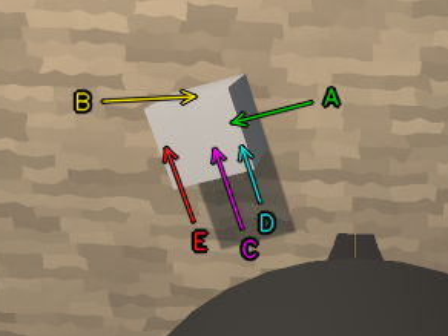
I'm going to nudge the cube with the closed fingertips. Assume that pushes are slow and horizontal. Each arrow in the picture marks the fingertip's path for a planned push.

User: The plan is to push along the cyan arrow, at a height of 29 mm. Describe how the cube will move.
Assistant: It slides, and turns counterclockwise by about 15° (seen from above).
